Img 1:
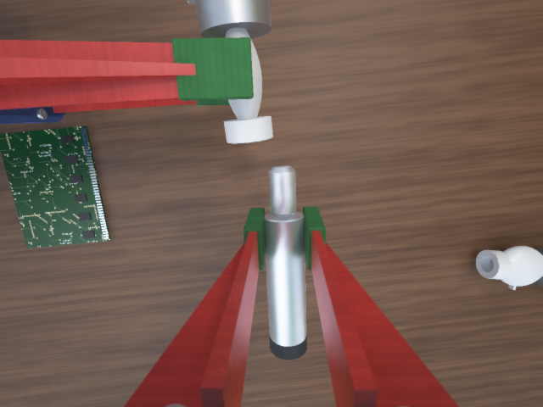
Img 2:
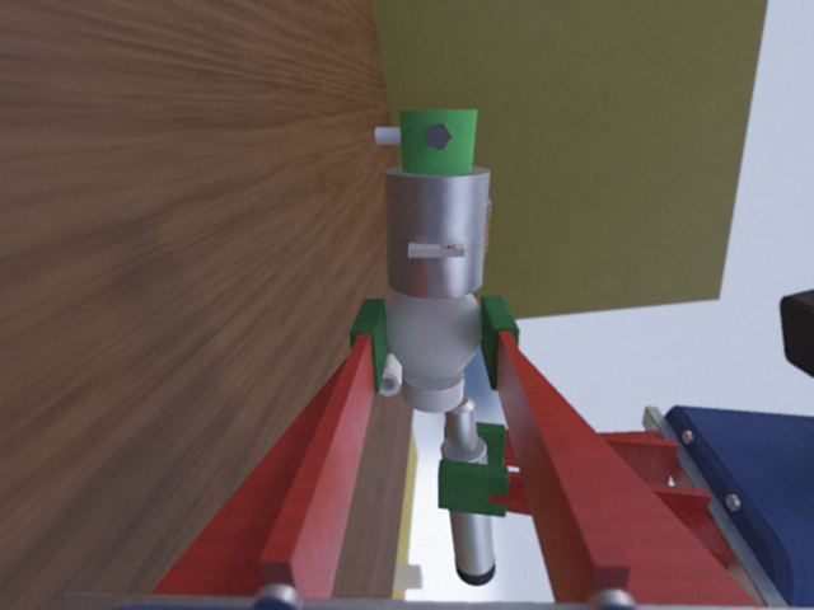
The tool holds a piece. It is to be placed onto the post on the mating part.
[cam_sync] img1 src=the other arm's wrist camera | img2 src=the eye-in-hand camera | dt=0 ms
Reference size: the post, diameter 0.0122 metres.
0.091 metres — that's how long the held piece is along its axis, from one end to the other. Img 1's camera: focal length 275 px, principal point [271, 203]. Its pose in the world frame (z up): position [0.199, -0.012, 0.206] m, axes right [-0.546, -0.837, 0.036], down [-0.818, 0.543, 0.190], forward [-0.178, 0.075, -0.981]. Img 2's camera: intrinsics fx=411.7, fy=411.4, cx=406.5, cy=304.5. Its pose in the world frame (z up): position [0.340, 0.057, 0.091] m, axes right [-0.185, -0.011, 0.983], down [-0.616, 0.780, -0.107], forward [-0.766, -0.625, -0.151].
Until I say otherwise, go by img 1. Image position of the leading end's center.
[250, 139]

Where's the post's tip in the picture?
[281, 166]

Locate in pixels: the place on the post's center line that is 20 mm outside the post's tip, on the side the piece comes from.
[280, 120]

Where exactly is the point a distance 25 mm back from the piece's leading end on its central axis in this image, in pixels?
[242, 81]

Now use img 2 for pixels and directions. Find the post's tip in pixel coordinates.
[458, 400]

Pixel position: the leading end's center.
[432, 394]

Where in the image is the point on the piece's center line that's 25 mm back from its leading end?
[433, 332]

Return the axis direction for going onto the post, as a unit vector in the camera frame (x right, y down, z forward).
[0.13, 0.93, 0.35]

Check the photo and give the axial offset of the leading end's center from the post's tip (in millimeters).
13

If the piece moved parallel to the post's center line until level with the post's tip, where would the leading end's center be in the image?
[435, 423]

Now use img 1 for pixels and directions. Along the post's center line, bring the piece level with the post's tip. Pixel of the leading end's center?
[251, 166]

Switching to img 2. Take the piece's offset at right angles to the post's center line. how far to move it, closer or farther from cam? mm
farther, 13 mm

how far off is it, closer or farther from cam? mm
closer, 13 mm

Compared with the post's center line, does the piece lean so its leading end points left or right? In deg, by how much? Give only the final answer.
7° left

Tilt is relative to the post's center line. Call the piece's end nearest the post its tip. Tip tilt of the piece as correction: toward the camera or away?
As correction, the tip should be tilted 4° toward the camera.

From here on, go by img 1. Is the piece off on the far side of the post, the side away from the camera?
Yes

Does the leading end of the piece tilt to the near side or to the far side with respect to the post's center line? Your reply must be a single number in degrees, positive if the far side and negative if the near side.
7
